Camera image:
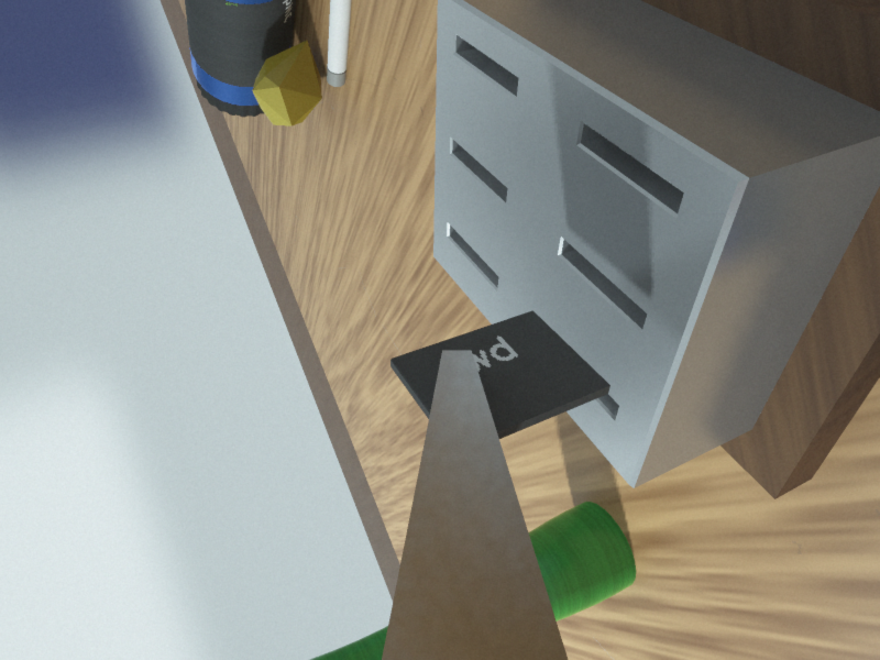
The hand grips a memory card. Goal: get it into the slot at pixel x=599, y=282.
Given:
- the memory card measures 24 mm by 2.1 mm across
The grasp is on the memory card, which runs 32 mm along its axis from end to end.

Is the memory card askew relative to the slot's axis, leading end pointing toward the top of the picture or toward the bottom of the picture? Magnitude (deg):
0.8 degrees down

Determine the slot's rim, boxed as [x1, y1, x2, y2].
[559, 239, 645, 330]

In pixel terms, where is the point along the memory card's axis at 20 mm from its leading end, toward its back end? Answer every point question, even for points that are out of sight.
[480, 383]

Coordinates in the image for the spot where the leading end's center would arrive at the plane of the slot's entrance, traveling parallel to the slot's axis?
[614, 331]

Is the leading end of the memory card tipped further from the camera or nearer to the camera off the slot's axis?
Further

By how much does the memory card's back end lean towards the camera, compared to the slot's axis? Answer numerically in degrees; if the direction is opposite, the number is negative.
2.5

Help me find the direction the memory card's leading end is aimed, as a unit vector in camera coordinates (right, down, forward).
[0.87, -0.29, 0.39]

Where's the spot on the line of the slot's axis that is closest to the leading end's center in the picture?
[553, 298]

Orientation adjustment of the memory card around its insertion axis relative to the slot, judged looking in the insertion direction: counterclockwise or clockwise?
clockwise

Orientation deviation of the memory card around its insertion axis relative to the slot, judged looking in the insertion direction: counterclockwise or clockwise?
counterclockwise

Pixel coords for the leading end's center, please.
[569, 349]

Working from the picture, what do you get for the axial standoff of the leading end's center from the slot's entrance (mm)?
10.8

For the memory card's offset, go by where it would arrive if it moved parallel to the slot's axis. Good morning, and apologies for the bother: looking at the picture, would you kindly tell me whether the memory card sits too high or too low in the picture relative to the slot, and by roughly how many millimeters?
Too low, by 10.1 mm
